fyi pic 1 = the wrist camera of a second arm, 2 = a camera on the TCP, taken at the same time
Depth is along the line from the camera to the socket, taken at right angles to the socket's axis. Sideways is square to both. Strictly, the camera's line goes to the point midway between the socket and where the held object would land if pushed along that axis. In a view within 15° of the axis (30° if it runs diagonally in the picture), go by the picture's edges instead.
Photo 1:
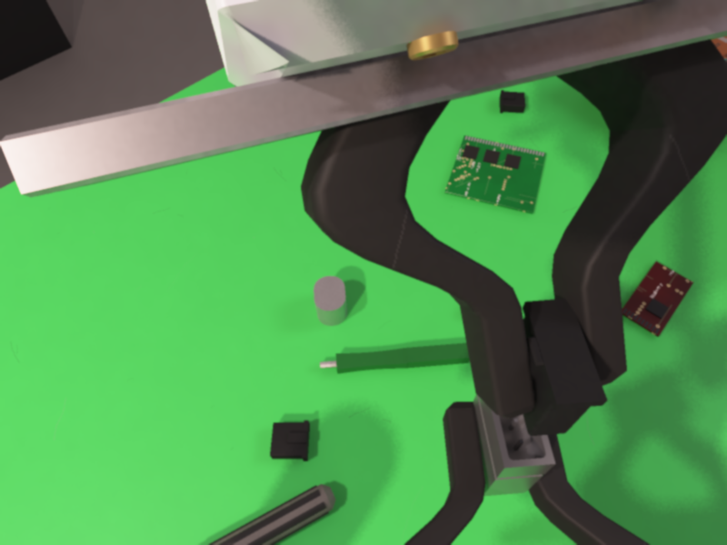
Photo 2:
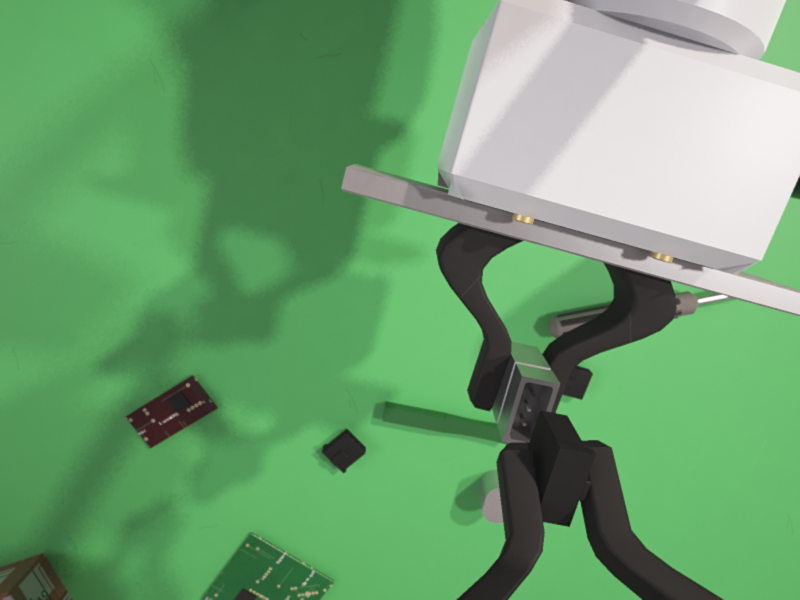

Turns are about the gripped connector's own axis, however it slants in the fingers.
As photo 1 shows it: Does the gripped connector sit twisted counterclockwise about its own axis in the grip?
No

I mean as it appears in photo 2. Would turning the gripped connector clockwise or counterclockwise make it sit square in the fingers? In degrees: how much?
14 deg counterclockwise

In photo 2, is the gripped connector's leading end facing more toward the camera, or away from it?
Away
